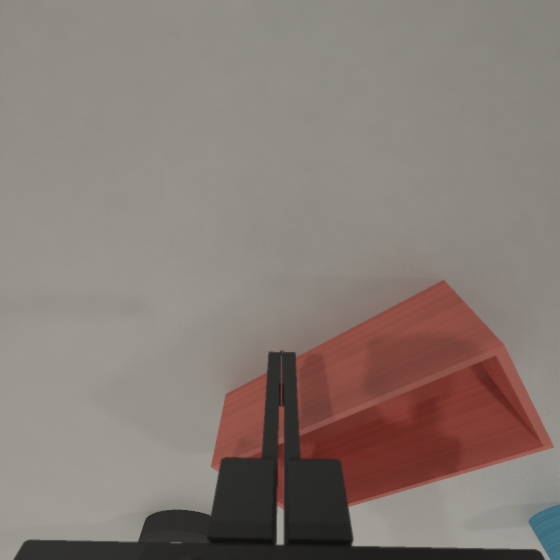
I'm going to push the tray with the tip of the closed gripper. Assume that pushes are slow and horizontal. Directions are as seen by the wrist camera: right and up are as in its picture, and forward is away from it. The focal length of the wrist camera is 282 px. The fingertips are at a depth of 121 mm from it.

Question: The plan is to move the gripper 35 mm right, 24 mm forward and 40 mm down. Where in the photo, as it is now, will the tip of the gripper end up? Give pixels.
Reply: [350, 426]

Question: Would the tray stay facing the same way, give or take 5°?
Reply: Yes.

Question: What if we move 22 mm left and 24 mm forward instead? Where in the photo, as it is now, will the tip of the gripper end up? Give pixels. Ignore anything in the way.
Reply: [238, 348]

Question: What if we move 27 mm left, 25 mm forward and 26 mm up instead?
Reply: [228, 298]
